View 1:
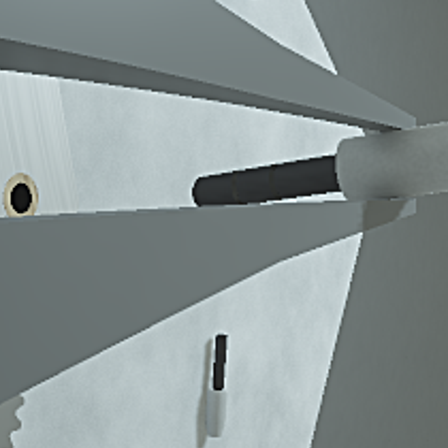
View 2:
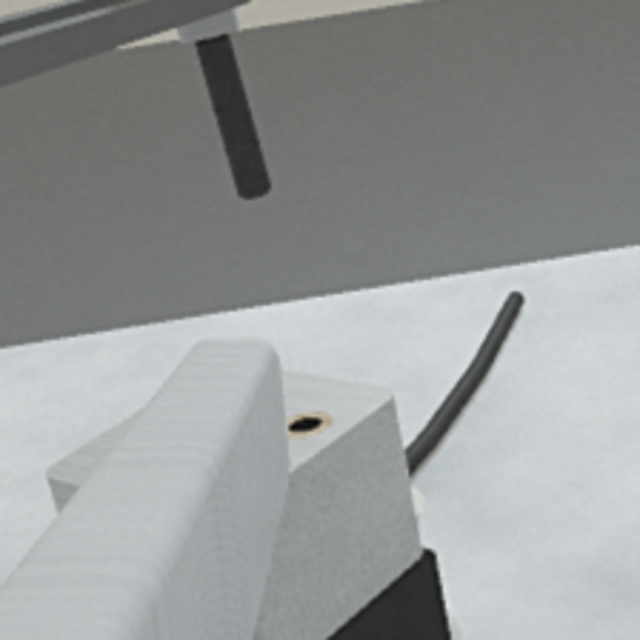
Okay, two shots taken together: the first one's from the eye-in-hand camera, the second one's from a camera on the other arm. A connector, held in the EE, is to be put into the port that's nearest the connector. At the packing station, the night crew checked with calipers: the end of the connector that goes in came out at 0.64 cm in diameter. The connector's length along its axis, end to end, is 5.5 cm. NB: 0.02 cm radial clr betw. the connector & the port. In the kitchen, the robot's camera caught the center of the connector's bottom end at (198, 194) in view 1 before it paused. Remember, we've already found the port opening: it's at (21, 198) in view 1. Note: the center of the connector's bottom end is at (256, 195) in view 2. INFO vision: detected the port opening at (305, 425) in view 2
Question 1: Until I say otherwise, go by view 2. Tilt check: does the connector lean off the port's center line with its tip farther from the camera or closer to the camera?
Closer
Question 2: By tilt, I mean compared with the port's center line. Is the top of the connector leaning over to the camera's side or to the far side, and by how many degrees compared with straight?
To the far side, 6.2 degrees.
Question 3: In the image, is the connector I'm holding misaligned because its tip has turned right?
Yes
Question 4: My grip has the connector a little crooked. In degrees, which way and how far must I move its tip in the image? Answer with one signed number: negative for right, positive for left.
3.8°
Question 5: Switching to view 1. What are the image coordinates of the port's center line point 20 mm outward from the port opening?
(88, 196)
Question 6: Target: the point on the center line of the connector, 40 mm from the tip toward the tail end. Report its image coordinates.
(405, 162)
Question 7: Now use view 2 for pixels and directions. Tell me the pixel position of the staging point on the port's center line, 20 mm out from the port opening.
(285, 330)
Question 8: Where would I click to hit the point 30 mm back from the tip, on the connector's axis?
(210, 34)
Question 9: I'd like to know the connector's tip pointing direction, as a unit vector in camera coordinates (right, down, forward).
[0.23, 0.93, 0.29]
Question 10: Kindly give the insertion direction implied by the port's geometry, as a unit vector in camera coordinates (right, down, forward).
[0.14, 0.91, 0.38]
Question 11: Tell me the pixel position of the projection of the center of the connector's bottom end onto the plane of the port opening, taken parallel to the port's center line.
(304, 425)
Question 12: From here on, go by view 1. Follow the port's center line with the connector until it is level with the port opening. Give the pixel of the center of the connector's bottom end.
(20, 198)
